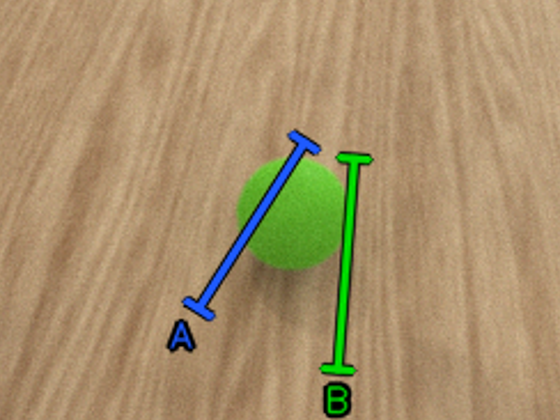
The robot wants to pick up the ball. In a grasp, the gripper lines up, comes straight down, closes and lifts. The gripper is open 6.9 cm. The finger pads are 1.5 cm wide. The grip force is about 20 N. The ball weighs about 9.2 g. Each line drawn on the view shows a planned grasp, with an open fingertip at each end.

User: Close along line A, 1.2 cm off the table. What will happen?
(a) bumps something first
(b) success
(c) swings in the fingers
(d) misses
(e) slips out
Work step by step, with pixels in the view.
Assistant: Open fingertips: (198, 308) and (304, 142)
Way in: clear.
The fingers overlap it by 1.8 cm from their tips.
Width at the pads: 2.9 cm
Once gripped, the pads press on it about 10° from head-on.
Weight: about 9.2 g
Center of mass: (292, 213), 0.9 cm horizontally from the middle of where it's gripped
The pads can hold that.
Answer: b
